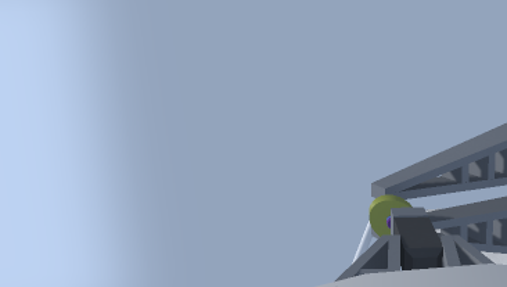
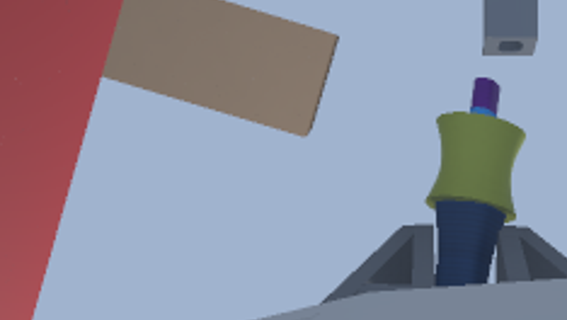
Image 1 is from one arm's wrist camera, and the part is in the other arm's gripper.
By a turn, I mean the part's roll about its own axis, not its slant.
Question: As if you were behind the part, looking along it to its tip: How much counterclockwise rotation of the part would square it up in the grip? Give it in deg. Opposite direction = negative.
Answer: -27
